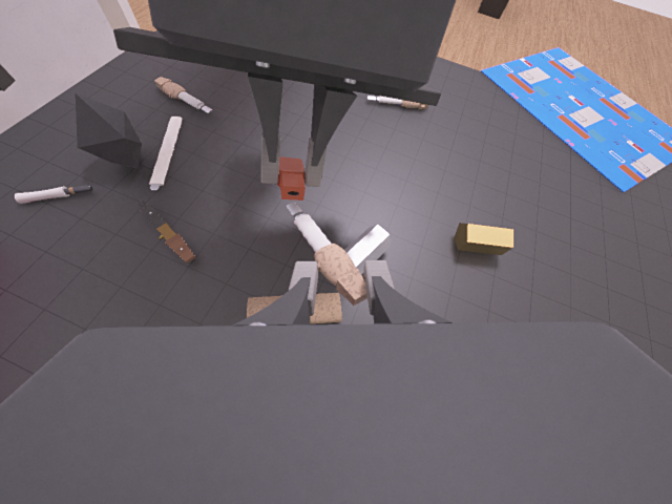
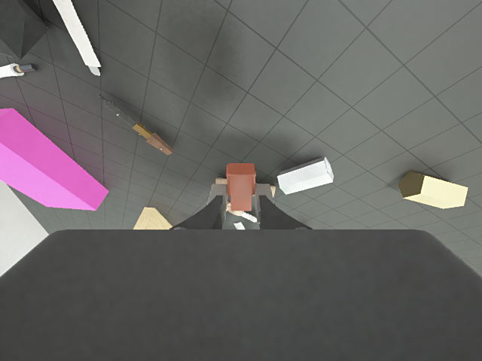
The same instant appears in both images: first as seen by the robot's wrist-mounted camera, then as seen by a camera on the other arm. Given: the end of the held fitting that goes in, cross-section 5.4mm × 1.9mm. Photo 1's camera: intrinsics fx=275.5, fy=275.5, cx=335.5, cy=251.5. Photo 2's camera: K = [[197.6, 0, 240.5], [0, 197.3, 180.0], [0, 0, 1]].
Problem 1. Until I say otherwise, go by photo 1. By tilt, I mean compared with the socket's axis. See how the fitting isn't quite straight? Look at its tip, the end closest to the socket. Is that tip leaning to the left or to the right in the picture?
Left
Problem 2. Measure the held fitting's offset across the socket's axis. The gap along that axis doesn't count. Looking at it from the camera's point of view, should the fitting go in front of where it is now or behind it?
behind
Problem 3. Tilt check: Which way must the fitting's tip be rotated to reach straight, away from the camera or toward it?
The tip must be rotated 4° away from the camera.
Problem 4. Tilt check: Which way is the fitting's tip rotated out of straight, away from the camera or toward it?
The tip is rotated 4° toward the camera.
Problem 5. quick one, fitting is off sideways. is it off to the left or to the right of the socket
to the left
